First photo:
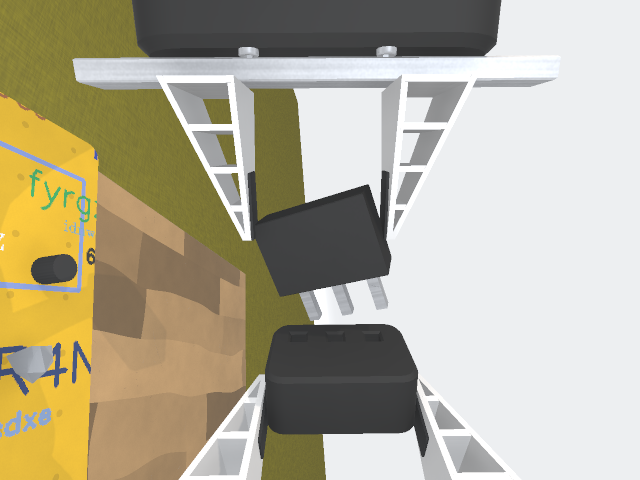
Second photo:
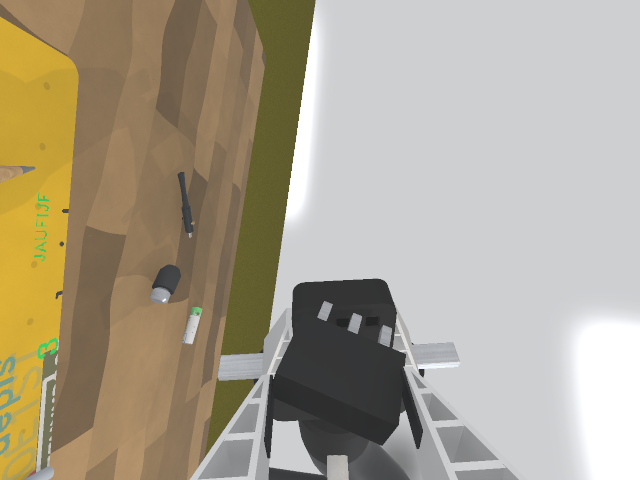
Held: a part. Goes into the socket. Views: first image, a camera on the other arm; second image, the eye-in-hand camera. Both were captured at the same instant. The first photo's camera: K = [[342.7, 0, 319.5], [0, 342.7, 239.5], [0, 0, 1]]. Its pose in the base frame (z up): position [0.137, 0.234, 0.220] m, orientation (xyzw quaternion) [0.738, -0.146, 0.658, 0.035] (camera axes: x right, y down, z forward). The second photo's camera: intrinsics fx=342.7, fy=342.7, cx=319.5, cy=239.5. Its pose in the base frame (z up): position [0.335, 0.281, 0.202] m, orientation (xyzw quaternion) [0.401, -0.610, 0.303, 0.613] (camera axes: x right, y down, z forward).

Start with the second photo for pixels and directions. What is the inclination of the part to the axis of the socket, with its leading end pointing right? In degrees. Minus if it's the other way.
19
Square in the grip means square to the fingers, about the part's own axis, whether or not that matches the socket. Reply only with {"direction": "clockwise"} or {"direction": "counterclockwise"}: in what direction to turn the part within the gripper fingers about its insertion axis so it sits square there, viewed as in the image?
{"direction": "counterclockwise"}
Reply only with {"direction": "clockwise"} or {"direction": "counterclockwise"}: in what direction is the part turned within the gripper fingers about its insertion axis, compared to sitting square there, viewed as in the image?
{"direction": "clockwise"}
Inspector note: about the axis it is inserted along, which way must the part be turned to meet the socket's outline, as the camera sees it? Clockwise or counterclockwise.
counterclockwise
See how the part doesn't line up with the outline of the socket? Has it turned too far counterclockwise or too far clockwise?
clockwise
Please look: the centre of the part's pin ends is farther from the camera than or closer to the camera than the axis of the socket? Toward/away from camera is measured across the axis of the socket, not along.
Closer
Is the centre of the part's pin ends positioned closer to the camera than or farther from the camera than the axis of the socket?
Closer
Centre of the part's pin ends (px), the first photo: [348, 312]
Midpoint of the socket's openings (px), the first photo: [335, 336]
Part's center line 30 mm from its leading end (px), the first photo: [318, 231]
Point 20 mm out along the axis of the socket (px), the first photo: [335, 278]
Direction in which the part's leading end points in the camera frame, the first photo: [0.33, 0.91, 0.26]
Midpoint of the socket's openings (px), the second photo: [342, 324]
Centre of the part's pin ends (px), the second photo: [356, 317]
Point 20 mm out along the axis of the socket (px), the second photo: [348, 364]
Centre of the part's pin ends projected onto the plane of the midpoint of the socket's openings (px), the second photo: [354, 309]
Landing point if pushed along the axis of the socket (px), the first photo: [348, 324]
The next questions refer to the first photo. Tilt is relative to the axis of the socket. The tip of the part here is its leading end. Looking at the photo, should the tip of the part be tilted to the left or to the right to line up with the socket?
To the left.
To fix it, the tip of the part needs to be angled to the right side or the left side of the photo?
It needs to be angled to the left side.
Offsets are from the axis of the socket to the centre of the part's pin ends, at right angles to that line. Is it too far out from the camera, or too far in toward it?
Too far out from the camera, 8 mm.
